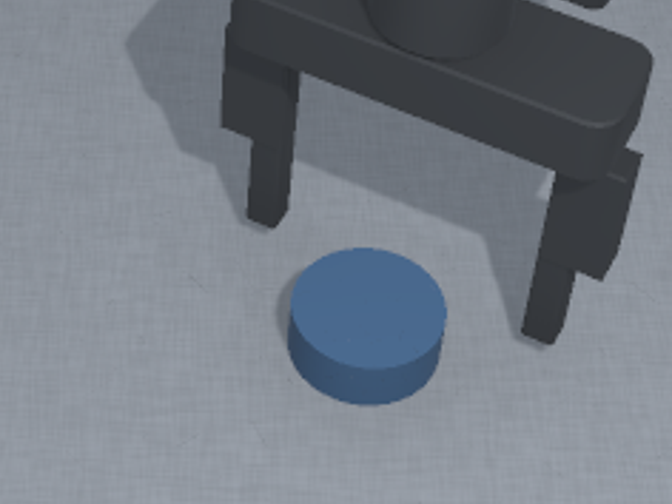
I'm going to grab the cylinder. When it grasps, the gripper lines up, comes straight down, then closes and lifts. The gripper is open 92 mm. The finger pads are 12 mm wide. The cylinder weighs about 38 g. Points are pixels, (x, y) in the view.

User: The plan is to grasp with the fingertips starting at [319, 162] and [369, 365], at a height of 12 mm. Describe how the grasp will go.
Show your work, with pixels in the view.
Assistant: Way in: a finger hits the cylinder at [385, 352].
Answer: A finger hits the cylinder on the way in.
